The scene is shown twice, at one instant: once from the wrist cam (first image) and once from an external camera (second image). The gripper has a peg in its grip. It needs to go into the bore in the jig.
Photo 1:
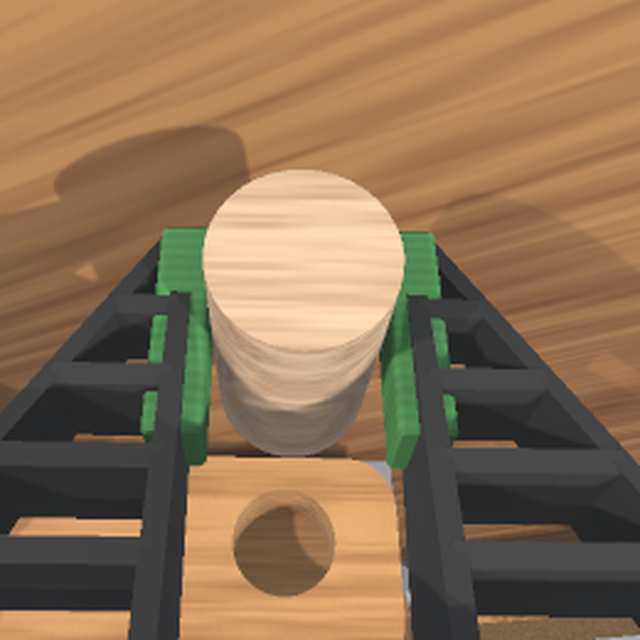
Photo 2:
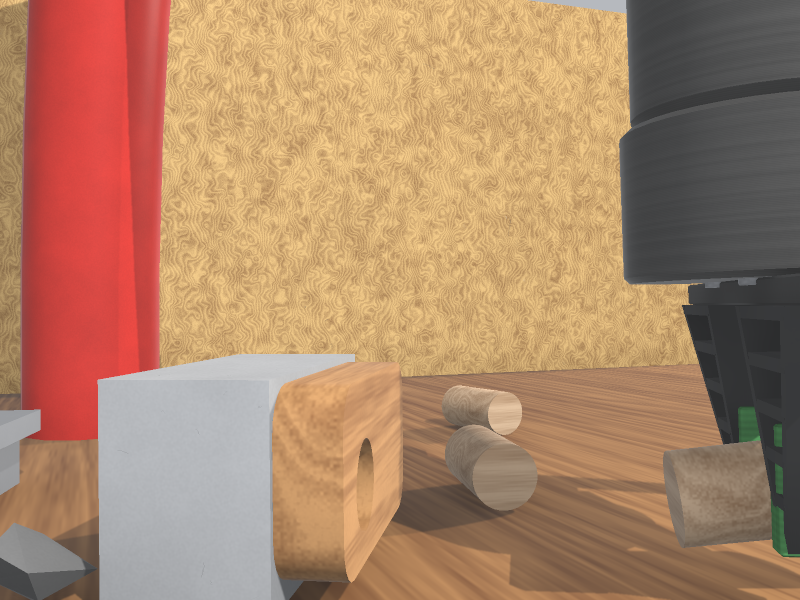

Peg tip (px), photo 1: (291, 383)
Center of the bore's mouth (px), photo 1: (284, 541)
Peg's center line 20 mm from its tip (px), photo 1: (296, 337)
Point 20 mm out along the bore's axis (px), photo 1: (286, 512)
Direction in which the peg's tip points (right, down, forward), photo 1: [-0.02, 0.52, 0.85]
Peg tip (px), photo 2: (673, 498)
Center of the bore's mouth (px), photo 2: (365, 484)
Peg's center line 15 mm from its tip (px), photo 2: (737, 492)
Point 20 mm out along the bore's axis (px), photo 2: (443, 486)
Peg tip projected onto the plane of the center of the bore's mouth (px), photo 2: (366, 491)
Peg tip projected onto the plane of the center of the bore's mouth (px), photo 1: (281, 532)

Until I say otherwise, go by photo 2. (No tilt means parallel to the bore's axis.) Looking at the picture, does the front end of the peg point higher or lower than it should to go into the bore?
lower
